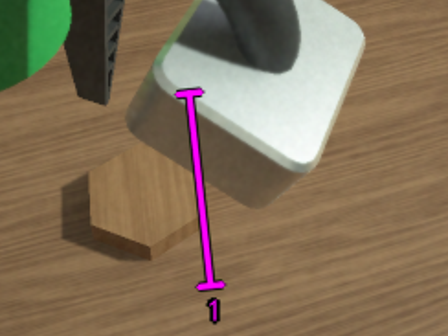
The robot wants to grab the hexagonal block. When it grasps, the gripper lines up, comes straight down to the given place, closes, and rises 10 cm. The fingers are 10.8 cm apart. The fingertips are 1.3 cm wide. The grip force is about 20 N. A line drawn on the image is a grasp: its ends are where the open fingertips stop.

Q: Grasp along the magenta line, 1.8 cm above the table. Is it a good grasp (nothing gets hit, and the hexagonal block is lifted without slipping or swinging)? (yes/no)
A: no
